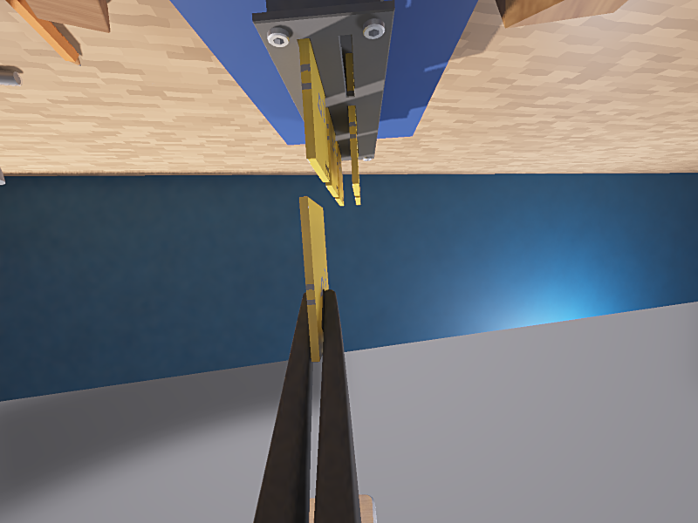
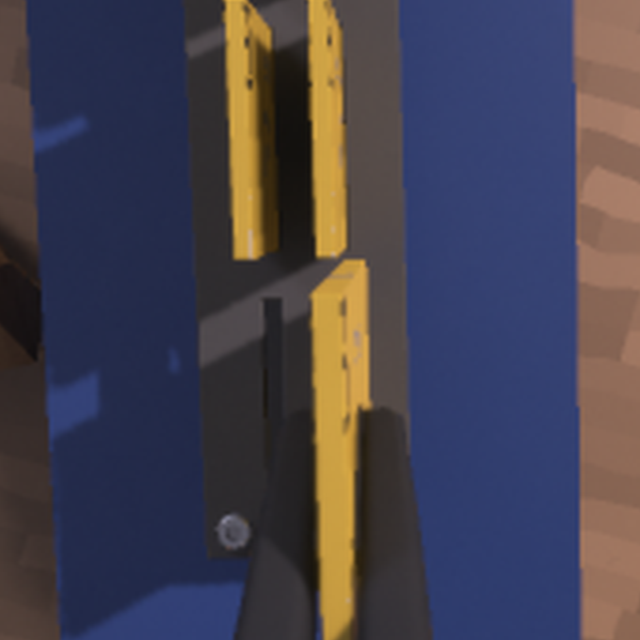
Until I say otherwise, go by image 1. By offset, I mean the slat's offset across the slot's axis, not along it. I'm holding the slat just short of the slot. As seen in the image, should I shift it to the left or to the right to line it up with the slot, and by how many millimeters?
To the right, 16.3 mm
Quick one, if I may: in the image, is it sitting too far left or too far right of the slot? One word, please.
left
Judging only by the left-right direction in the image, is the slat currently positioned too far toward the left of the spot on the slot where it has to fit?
Yes
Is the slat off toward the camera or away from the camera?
away from the camera
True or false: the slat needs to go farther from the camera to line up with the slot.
False
